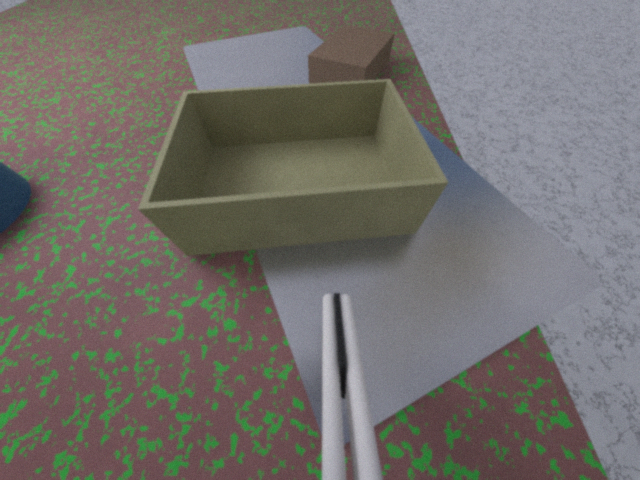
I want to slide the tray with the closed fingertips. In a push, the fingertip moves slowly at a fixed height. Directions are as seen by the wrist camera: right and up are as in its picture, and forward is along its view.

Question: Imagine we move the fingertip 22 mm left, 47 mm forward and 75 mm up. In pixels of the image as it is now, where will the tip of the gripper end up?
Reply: [299, 176]

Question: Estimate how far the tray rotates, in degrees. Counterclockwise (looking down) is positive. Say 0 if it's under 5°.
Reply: 0

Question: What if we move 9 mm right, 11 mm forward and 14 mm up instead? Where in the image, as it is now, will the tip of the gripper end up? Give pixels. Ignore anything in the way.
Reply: [351, 274]

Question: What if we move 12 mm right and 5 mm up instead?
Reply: [361, 295]

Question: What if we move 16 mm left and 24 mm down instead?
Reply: [303, 355]

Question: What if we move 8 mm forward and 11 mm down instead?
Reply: [335, 323]
